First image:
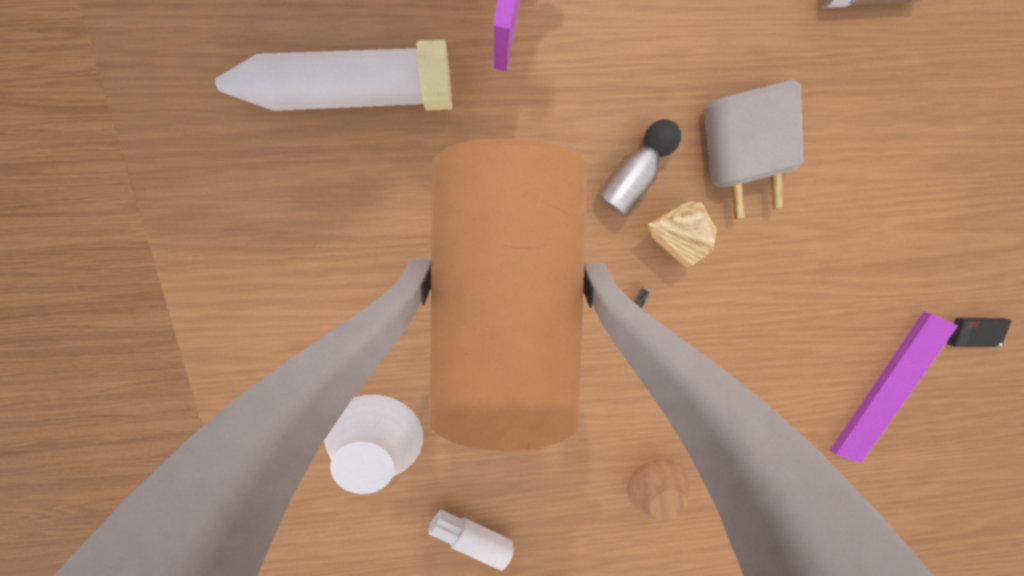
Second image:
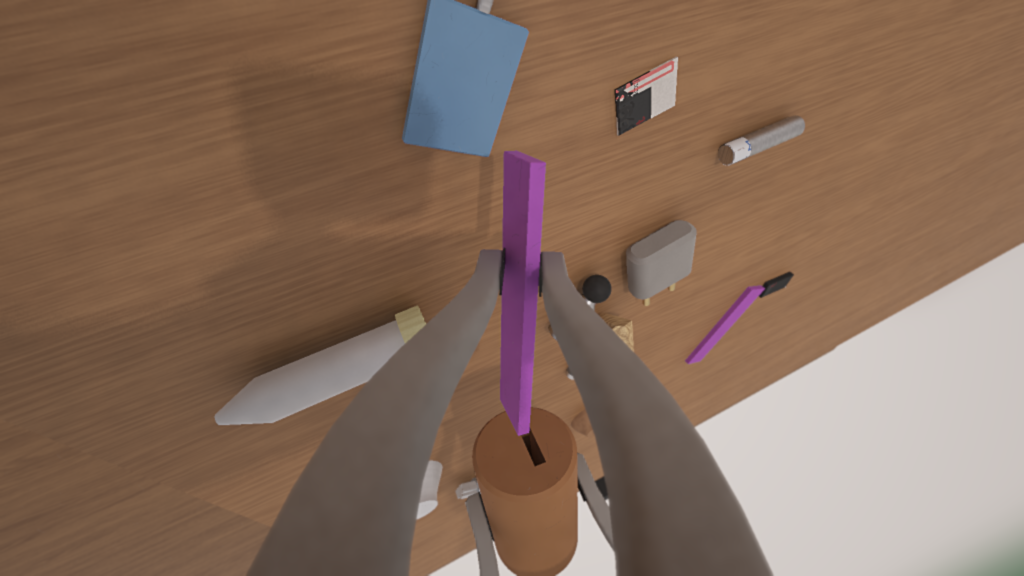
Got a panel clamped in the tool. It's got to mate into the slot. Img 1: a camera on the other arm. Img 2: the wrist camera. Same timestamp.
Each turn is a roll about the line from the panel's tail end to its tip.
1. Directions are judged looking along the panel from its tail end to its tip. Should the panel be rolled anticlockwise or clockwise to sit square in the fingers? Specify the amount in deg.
23° clockwise
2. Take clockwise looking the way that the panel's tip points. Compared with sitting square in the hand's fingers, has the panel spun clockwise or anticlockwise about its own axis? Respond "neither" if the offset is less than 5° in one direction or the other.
anticlockwise
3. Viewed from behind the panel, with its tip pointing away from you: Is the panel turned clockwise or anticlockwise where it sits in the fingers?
anticlockwise
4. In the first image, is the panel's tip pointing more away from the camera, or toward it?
toward
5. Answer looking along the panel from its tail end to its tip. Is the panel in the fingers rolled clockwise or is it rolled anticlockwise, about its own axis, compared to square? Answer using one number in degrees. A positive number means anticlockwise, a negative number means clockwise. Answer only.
+23
